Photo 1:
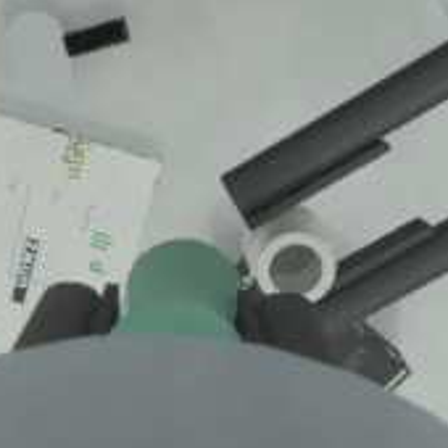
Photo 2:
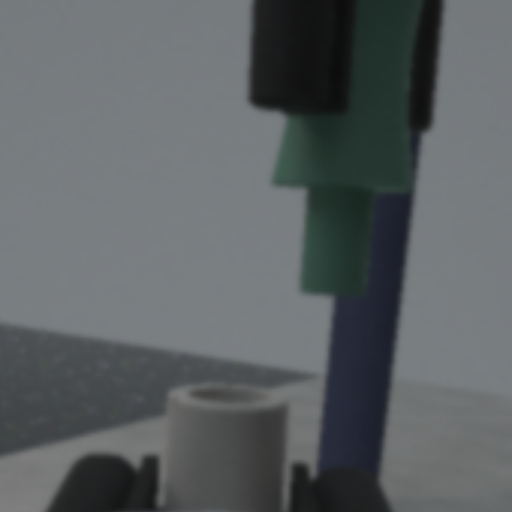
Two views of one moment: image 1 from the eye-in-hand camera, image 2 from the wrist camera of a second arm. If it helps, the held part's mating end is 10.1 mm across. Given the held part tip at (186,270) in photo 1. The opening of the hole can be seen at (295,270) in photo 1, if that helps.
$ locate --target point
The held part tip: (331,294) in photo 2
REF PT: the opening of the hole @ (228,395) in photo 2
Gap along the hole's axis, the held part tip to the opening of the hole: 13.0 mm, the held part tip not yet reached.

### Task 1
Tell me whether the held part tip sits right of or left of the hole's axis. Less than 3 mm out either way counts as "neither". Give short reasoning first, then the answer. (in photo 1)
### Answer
Tip at (186,270), hole at (295,270)
Gap along the axis ≈ 13.0 mm
Pushed straight in, it lands at (187,252)
Its miss has a component of 103.7 px left
Scale that way ≈ 4.75 px/mm
Offset = 103.7 / 4.75 = 21.8 mm
Answer: Left

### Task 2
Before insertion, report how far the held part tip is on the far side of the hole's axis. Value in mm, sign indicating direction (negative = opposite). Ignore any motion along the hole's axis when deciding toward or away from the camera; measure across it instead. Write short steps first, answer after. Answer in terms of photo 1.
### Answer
Photo 1: tip at (186,270), hole at (295,270)
Photo 2: tip at (331,294), hole at (228,395)
Let g be the gap along the axis, d the offset away from photo 1's camera, and s the offset to the right in photo 1
s ≈ -21.8 mm
In photo 1 it looks -7.5 mm out along the axis: 0.31 g + 0.93 d + 0.2 s = -7.5
In photo 2 it looks 16.1 mm out along the axis: 0.98 g + 0.07 d - 0.18 s = 16.1
Solving: g = 13.0 mm, d = -7.7 mm
Answer: -7.7

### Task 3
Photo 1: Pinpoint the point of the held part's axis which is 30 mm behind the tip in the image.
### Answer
(180,323)

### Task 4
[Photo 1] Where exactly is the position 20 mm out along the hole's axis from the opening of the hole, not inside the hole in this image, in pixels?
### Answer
(307,300)

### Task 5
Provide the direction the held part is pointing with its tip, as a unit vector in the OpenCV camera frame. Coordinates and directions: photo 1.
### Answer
[0.09, -0.29, 0.95]

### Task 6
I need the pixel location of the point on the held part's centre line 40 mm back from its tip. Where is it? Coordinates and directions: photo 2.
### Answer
(356,11)

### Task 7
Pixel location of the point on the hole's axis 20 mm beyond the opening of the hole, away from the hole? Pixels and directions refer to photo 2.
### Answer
(236,246)

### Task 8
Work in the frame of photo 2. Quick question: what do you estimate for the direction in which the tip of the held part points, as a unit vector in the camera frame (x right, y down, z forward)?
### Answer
[-0.05, 0.97, 0.22]

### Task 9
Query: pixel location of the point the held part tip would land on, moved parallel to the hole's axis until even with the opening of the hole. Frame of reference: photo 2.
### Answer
(325,378)

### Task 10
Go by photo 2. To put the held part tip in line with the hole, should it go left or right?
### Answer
Left

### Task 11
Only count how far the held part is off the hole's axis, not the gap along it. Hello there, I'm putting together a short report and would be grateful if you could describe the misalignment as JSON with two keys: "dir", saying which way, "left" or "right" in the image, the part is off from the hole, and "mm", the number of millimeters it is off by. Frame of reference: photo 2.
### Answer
{"dir": "right", "mm": 13.8}
